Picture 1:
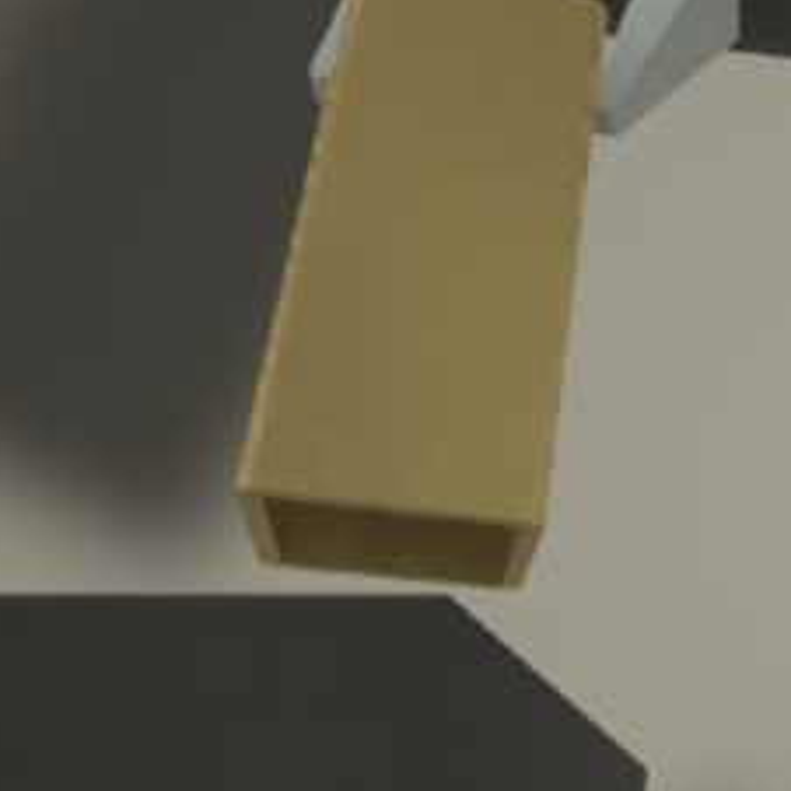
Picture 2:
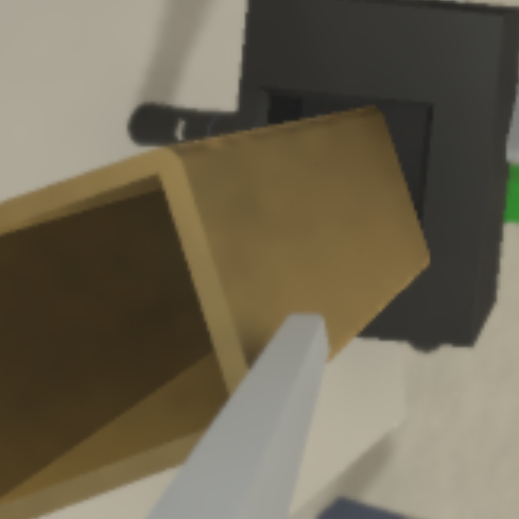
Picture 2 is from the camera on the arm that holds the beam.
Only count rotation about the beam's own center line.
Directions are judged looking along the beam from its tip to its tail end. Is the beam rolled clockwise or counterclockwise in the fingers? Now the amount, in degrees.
clockwise, 19°

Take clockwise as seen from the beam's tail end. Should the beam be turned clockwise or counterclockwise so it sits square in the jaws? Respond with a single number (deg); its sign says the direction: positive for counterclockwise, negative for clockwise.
-19

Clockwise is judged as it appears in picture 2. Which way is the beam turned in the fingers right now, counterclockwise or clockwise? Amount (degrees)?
counterclockwise, 19°

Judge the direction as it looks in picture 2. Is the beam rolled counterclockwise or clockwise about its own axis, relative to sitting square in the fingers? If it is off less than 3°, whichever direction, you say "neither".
counterclockwise
